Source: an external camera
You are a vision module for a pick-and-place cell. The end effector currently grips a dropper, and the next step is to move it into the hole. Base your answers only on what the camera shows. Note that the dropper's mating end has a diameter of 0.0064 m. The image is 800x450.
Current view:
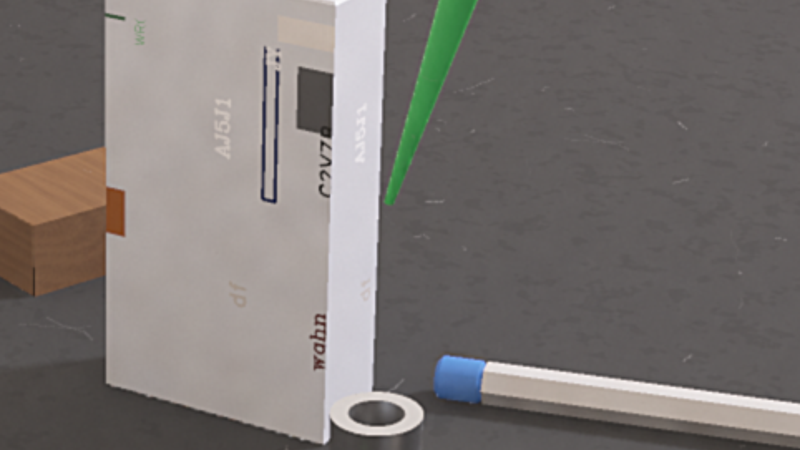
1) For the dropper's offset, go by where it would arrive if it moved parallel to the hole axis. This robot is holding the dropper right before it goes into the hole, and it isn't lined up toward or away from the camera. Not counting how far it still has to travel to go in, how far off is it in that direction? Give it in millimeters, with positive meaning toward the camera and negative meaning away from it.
-5 mm

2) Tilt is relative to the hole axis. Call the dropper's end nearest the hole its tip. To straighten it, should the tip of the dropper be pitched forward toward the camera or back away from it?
The tip should be pitched forward toward the camera.

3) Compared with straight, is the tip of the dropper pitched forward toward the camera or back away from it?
The tip is pitched back away from the camera.

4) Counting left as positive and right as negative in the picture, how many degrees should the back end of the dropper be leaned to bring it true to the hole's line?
14.2°

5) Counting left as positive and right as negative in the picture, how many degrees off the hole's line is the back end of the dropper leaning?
-14.2°

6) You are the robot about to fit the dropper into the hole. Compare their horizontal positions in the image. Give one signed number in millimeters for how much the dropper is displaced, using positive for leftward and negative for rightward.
-1 mm

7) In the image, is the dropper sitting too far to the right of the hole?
Yes

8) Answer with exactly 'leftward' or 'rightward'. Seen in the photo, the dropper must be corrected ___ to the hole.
leftward
